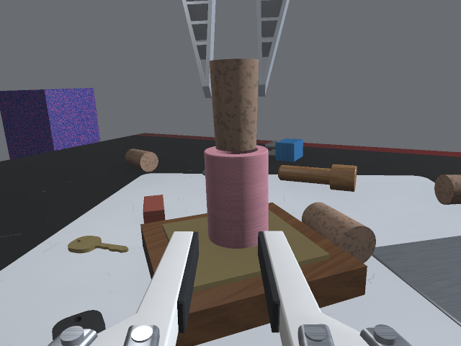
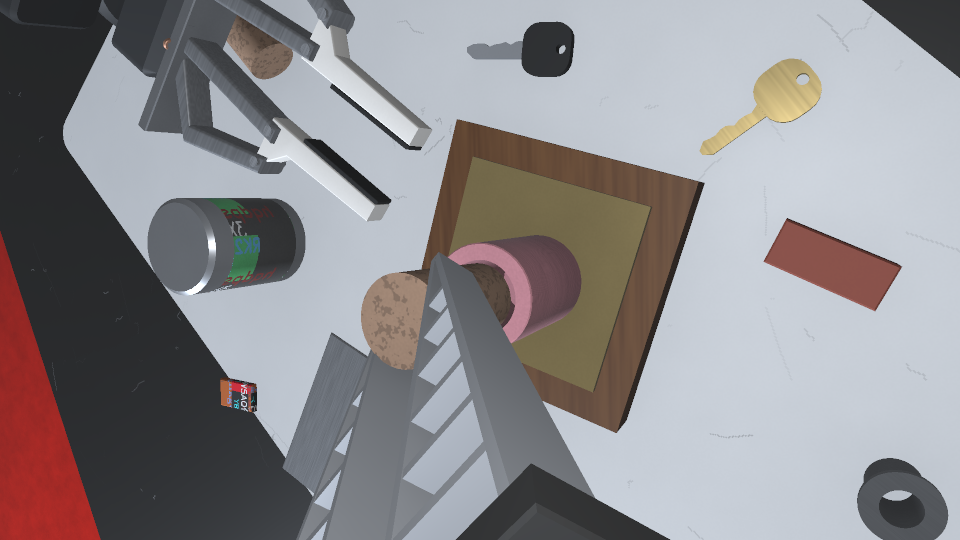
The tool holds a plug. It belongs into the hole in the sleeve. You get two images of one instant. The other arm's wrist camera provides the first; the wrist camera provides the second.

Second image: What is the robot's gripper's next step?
It's lined up and straight, so guide it straight in.
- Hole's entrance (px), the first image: [236, 149]
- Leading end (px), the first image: [235, 147]
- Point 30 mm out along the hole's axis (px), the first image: [234, 94]
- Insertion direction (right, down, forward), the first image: [0.03, 0.97, 0.25]
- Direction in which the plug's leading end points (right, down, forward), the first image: [0.03, 0.97, 0.25]
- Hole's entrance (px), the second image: [480, 297]
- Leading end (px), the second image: [478, 297]
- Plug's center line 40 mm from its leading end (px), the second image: [412, 317]
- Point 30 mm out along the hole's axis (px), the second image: [434, 311]
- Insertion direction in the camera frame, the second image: [0.45, -0.09, 0.89]
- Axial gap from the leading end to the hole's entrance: 1 mm
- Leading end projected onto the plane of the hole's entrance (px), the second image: [480, 297]
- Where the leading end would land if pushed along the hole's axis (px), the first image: [236, 149]
